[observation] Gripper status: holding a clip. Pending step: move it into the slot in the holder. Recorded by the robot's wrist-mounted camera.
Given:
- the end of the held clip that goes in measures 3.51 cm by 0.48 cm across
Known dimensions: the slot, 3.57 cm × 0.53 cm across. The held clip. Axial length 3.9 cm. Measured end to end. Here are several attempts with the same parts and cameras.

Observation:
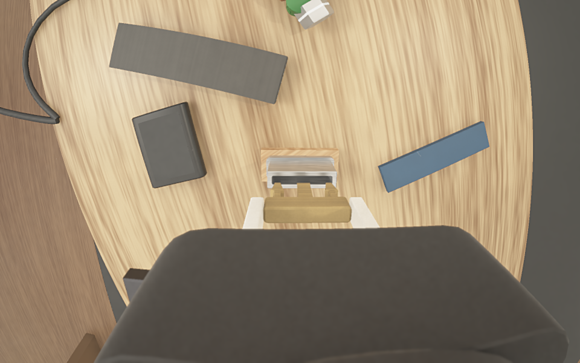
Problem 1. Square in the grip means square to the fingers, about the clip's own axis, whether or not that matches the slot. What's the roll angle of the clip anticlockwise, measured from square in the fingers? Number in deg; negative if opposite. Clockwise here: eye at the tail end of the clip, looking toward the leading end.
0

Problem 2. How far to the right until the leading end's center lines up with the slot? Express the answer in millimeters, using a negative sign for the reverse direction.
0.0

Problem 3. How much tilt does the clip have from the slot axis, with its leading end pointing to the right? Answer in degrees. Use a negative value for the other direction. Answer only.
0

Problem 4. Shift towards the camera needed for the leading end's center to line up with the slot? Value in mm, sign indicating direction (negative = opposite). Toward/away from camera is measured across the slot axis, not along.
0.0
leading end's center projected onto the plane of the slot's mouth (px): (302, 180)
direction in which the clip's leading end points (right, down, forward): [-0.01, -0.31, 0.95]
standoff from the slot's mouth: 11.8 mm

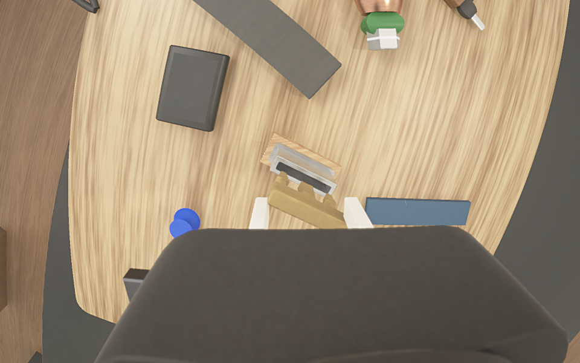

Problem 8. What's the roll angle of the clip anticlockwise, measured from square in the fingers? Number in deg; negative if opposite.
-27

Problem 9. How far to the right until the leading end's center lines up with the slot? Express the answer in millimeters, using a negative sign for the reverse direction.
0.2

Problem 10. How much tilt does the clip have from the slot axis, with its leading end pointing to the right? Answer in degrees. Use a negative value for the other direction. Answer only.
0

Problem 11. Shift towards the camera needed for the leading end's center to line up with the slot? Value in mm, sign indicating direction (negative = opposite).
-0.1
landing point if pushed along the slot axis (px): (303, 177)
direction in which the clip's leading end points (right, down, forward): [-0.01, -0.30, 0.95]
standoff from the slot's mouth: 16.5 mm

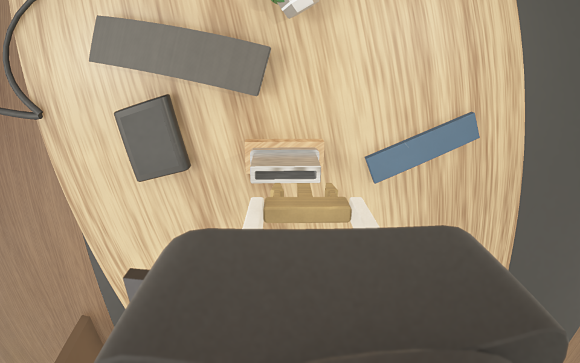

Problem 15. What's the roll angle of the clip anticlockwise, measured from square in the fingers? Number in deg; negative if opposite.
0

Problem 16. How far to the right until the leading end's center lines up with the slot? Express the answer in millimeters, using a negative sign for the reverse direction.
-8.9

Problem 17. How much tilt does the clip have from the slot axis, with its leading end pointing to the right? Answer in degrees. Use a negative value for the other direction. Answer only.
1

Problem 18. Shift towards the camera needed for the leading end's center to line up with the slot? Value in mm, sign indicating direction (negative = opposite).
4.0
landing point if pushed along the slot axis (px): (301, 179)
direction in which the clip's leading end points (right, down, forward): [-0.01, -0.31, 0.95]
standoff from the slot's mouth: 10.6 mm

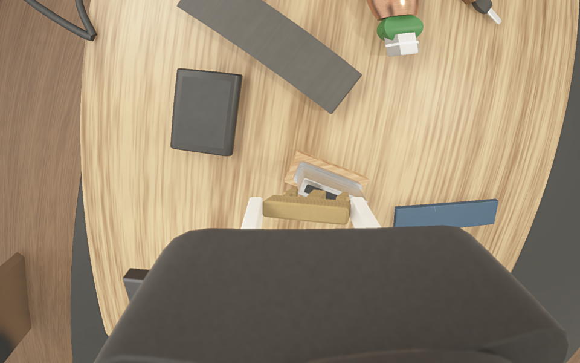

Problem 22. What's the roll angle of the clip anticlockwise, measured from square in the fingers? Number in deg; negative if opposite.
-1

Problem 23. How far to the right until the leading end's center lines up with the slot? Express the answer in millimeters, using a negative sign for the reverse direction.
6.9

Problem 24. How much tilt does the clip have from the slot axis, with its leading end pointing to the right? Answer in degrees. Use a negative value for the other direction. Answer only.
12

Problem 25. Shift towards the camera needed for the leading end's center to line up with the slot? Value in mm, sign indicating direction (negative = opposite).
-7.7
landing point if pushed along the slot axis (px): (318, 190)
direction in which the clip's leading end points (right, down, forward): [0.27, -0.18, 0.95]
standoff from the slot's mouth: 6.1 mm

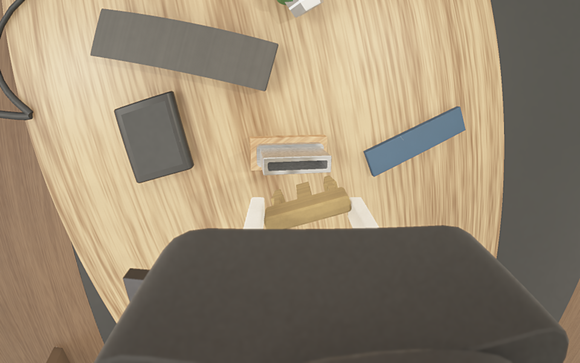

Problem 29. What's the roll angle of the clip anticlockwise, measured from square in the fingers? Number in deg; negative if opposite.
16

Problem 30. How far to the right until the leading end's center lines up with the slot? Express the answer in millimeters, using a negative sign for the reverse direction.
0.0

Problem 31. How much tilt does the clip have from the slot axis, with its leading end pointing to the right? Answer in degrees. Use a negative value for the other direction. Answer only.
9

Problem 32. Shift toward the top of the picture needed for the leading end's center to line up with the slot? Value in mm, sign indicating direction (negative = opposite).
7.9
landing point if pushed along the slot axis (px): (298, 178)
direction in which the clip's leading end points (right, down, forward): [-0.01, -0.31, 0.95]
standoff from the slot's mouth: 15.2 mm

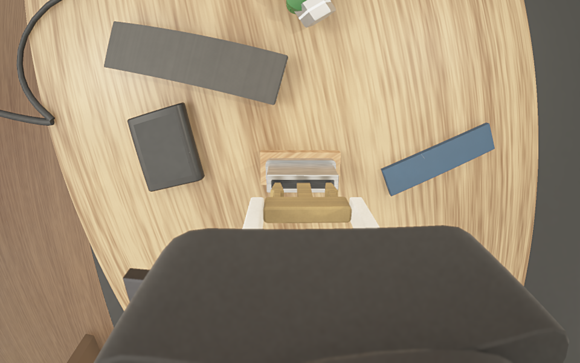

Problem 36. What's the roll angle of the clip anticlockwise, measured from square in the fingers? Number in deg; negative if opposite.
0

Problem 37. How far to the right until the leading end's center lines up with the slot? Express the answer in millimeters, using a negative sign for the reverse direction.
0.0

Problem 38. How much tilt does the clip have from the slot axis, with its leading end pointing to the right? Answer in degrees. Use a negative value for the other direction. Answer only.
0

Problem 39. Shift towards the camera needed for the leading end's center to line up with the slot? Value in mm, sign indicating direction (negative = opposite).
0.0
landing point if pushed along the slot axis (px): (302, 184)
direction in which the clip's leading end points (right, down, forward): [-0.01, -0.31, 0.95]
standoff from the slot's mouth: 4.5 mm

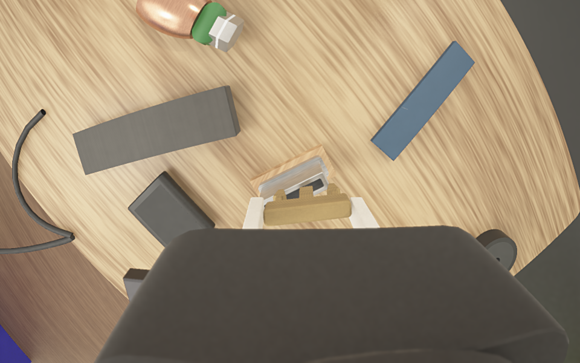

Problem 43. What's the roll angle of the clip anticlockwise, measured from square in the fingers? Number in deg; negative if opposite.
8

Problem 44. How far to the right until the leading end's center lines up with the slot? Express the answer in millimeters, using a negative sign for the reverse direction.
-7.3

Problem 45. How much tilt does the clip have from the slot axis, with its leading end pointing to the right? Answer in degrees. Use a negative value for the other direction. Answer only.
2

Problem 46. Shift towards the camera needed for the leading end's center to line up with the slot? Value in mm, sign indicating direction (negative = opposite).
-2.9
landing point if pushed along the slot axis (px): (306, 189)
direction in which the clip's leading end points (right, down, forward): [0.04, -0.24, 0.97]
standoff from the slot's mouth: 0.8 mm
